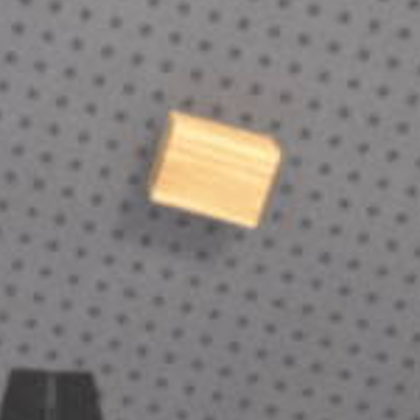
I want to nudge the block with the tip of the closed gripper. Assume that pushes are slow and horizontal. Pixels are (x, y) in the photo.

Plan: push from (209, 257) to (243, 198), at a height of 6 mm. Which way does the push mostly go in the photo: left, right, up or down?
up

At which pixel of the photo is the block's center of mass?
(211, 168)

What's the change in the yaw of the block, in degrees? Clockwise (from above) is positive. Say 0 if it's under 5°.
-23
